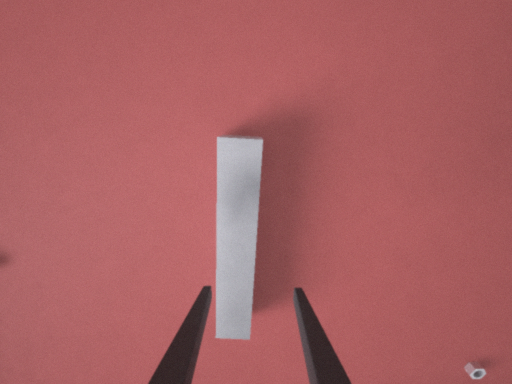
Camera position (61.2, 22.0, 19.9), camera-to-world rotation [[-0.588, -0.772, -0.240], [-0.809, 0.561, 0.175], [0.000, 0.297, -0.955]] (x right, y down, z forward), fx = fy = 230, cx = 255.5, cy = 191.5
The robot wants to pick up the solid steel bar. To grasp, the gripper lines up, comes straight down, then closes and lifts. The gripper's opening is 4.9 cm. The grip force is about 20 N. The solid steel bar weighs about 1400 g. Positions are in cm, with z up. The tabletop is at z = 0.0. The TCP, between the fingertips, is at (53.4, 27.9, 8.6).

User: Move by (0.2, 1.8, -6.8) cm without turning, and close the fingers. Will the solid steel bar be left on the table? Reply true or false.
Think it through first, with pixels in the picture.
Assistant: Open fingertips: (209, 245) and (263, 246)
Their height above the table: 1.8 cm
Way in: clear.
The fingers overlap it by 1.2 cm from their tips.
Width at the pads: 3.3 cm
Once gripped, the pads press on it head-on.
Weight: about 1400 g
Center of mass: (237, 244), 0.1 cm horizontally from the middle of where it's gripped
The pads can hold that.
Answer: false

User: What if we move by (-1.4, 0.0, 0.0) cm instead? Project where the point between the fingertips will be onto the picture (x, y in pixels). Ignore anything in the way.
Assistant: (265, 308)

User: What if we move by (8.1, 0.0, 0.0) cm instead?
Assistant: (160, 187)

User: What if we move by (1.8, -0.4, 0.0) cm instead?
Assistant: (239, 268)

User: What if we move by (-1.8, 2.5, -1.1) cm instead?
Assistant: (238, 316)

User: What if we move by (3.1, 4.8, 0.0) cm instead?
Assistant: (157, 296)

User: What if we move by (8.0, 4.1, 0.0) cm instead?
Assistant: (105, 230)
